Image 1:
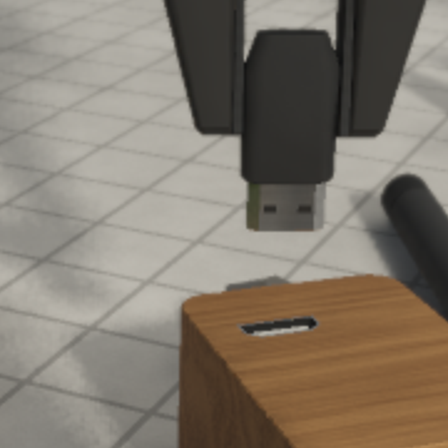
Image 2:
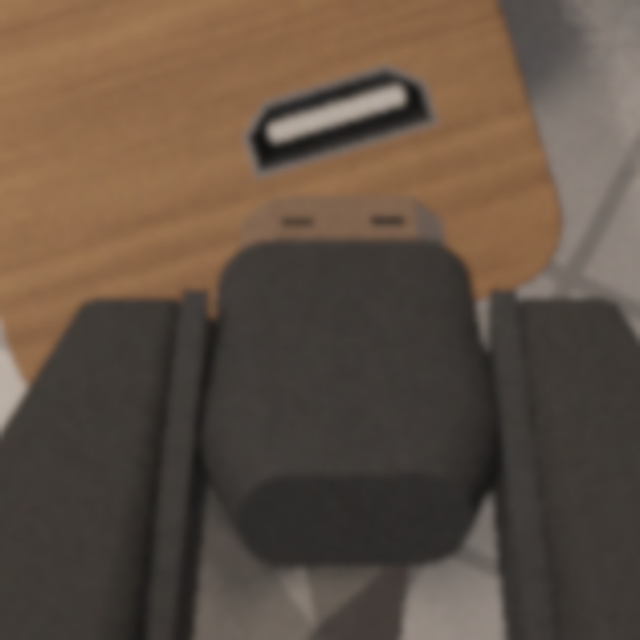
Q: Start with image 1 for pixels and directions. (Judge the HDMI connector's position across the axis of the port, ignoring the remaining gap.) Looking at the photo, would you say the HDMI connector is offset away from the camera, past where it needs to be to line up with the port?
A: Yes

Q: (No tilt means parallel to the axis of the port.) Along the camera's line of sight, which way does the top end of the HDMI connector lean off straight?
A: Away from the camera

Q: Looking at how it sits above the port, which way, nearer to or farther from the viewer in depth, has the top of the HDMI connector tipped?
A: Away from the viewer
